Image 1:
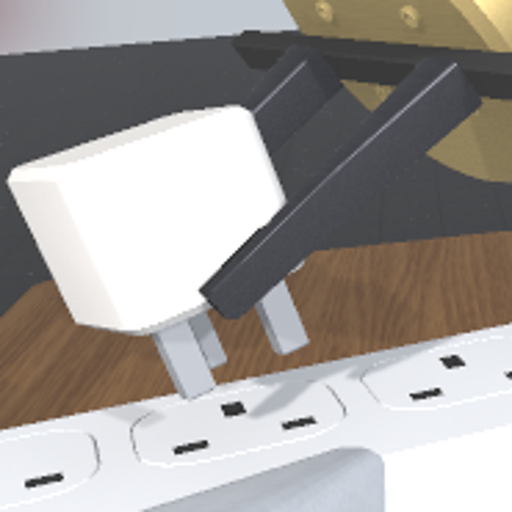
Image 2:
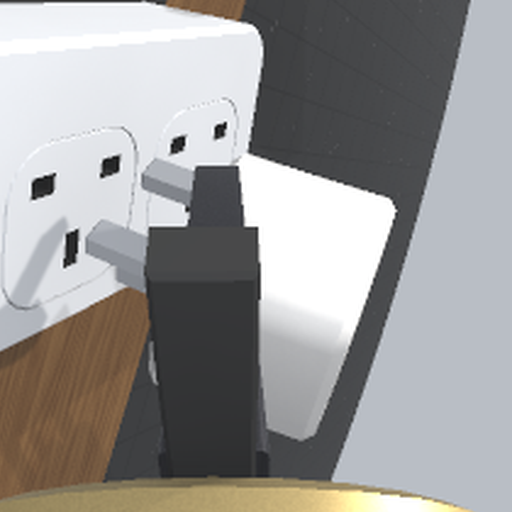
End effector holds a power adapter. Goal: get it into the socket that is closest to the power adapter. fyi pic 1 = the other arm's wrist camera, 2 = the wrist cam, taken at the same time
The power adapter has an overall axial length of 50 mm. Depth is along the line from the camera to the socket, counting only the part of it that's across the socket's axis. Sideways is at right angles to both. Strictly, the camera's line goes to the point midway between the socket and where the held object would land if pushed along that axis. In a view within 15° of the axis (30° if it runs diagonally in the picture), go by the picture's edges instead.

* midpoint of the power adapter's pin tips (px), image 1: (227, 367)
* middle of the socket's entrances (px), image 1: (238, 420)
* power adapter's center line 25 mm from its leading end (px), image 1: (178, 257)
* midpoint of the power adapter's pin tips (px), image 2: (120, 236)
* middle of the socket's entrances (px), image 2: (74, 217)
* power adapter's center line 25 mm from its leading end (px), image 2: (233, 280)
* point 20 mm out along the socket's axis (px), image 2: (151, 249)
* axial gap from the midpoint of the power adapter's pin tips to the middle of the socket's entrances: 12.3 mm
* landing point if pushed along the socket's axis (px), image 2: (74, 217)
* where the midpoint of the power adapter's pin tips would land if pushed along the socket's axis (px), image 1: (239, 420)
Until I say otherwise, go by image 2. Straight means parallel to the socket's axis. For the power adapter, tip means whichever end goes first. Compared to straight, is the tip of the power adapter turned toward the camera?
Yes
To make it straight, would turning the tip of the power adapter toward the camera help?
No
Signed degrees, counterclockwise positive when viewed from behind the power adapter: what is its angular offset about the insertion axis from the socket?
+19.1
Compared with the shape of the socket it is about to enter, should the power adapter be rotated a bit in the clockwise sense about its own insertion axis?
Yes
